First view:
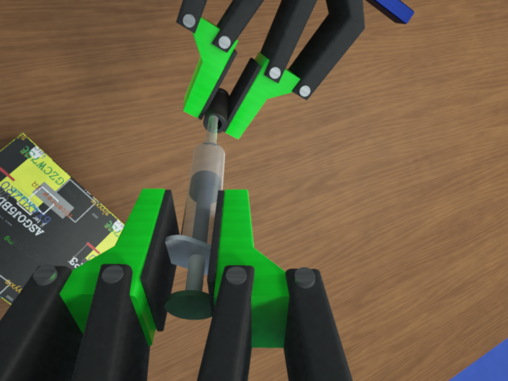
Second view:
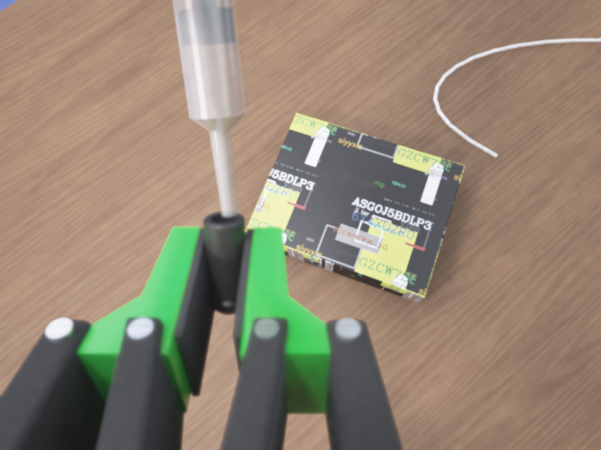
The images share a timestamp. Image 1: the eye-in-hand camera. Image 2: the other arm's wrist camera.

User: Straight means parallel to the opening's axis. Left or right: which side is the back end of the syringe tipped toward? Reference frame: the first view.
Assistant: Right
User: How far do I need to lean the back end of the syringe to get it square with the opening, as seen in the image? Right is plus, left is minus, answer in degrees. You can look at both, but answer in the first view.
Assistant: -2°
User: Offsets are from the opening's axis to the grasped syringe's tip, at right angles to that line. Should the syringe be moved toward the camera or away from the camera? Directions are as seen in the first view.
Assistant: away from the camera
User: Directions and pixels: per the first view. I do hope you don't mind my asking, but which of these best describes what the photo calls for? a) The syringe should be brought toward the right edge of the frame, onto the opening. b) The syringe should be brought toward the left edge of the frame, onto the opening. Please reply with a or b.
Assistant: a
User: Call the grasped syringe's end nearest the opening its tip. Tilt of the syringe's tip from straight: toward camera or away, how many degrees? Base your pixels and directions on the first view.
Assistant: Toward, 5°
